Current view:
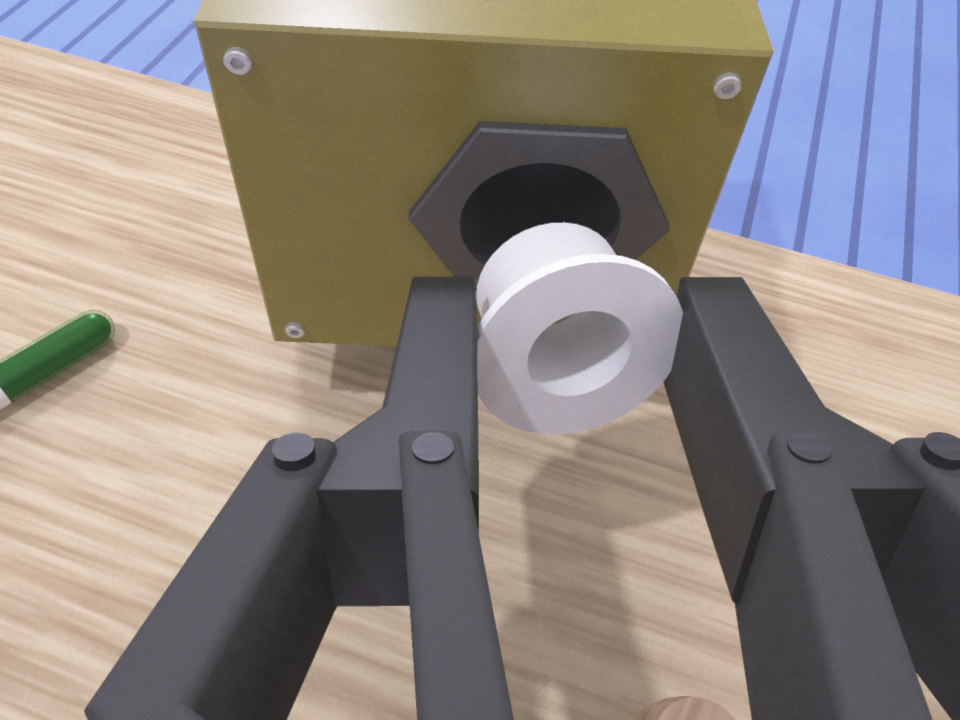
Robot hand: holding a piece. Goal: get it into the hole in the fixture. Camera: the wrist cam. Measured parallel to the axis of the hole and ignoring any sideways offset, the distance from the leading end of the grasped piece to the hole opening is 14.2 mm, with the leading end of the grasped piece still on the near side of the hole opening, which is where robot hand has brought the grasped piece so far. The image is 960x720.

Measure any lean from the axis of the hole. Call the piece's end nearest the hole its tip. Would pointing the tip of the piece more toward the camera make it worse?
No
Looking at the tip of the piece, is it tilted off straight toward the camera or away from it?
Away
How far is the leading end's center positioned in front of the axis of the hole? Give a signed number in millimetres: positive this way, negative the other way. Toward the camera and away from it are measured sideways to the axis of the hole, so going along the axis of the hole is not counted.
0
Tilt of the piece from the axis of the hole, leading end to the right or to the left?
Left
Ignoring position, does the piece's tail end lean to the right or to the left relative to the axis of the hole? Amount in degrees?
Right, 14 degrees
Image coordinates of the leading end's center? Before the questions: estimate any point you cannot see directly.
(547, 287)
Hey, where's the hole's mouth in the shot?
(539, 226)
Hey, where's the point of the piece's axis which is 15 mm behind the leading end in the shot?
(573, 341)
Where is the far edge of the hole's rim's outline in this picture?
(542, 279)
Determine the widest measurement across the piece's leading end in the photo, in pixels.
147 px
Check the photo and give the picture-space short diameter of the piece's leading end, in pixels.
115 px
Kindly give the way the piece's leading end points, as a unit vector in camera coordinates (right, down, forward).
[-0.20, -0.63, 0.75]
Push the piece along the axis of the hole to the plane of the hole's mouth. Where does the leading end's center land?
(545, 227)
